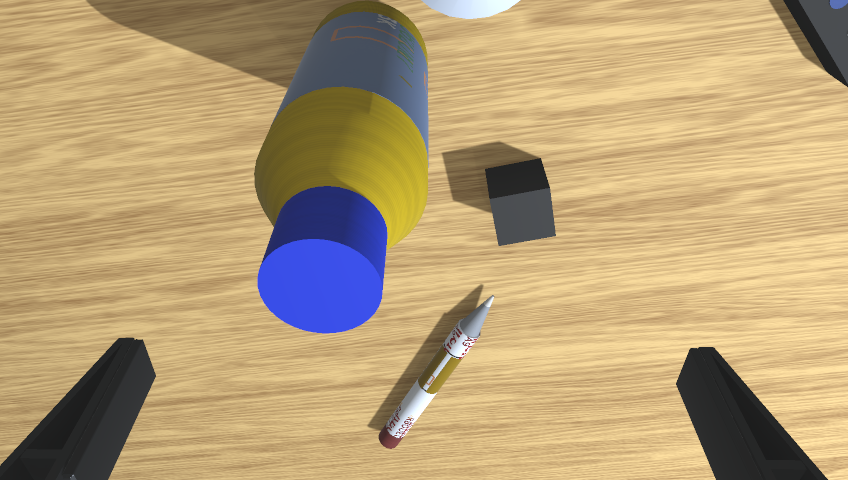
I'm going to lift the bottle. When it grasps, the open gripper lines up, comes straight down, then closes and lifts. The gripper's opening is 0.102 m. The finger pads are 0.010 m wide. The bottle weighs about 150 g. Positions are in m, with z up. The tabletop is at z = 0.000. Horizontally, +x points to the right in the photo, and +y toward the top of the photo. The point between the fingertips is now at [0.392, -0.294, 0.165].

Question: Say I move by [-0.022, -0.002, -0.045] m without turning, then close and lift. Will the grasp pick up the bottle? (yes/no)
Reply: yes

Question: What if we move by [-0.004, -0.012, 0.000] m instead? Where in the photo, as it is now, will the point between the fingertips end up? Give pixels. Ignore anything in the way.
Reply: [395, 400]

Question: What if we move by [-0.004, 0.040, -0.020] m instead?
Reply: [395, 124]

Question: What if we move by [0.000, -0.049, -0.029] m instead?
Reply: [419, 403]

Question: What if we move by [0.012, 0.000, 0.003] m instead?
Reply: [481, 373]
